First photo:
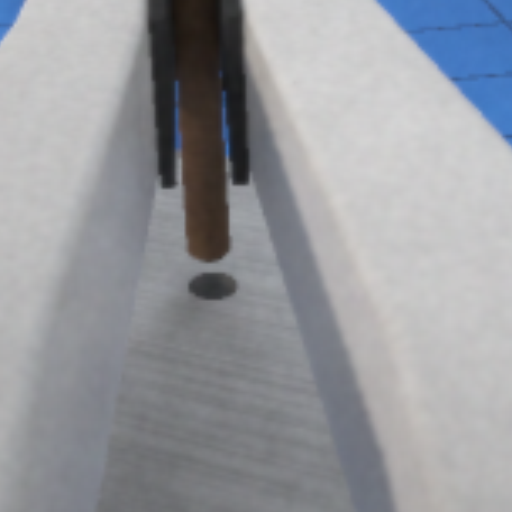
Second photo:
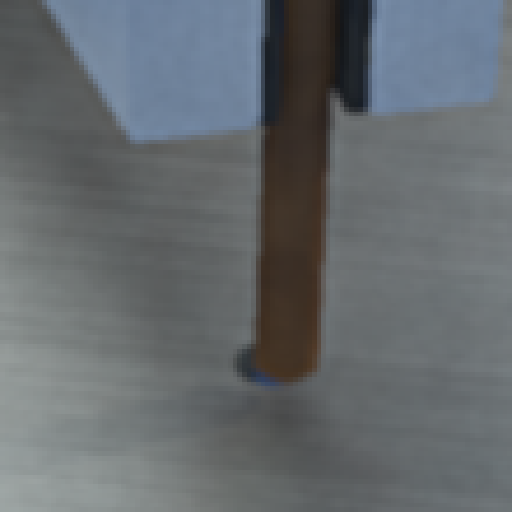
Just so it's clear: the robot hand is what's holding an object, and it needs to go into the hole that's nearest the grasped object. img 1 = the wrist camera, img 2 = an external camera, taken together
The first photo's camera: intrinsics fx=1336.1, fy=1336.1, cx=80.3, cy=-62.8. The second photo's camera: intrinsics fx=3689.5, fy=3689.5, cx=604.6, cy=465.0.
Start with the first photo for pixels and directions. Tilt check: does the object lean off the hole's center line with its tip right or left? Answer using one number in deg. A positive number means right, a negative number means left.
0
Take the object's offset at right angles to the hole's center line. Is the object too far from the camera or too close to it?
Too far from the camera, by 3 mm.
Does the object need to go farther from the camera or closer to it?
Closer to the camera, by 3 mm.
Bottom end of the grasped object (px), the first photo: [209, 254]
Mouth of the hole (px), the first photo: [213, 285]
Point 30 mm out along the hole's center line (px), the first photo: [197, 9]
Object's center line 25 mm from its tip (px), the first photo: [195, 29]
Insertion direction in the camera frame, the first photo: [0.08, 0.95, 0.31]
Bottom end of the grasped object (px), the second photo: [285, 369]
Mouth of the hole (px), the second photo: [269, 363]
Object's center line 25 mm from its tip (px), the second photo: [300, 54]
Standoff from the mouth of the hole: 2 mm
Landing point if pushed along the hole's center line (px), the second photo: [285, 389]
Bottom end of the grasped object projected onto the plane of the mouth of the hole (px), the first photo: [209, 268]
